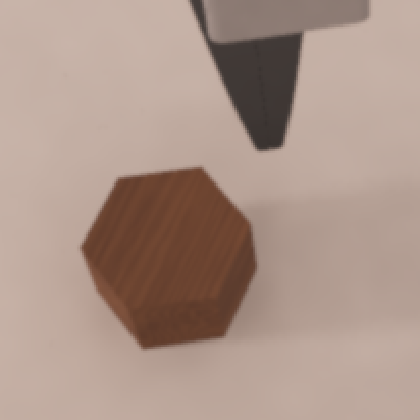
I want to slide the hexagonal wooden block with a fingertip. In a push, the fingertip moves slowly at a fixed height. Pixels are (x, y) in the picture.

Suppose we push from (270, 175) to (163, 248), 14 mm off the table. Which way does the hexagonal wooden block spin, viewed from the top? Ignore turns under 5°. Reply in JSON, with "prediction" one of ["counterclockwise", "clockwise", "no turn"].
{"prediction": "counterclockwise"}
